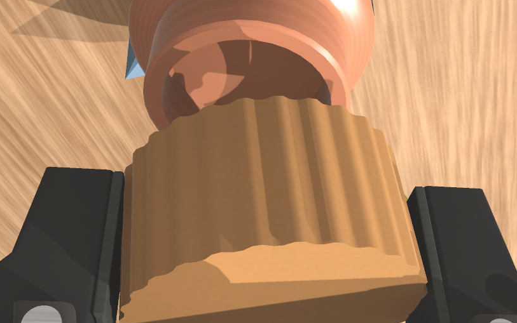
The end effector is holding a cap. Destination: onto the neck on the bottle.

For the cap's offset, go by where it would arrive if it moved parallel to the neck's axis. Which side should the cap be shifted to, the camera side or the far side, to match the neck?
The camera side, 1 mm.
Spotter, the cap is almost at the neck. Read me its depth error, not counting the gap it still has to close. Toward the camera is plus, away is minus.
-1 mm
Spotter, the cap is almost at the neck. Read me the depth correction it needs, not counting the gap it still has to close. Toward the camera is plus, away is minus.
+1 mm
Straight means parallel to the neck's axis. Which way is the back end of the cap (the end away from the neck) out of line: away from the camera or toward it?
Away from the camera
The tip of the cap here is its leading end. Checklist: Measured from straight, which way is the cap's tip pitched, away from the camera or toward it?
The tip is pitched 5.0° toward the camera.
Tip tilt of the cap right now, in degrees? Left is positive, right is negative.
+8.1°
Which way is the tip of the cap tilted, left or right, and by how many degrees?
Left, 8.1 degrees
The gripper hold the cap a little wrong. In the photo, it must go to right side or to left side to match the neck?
Left side
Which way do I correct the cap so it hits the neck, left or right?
left
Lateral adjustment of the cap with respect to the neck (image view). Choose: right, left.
Left
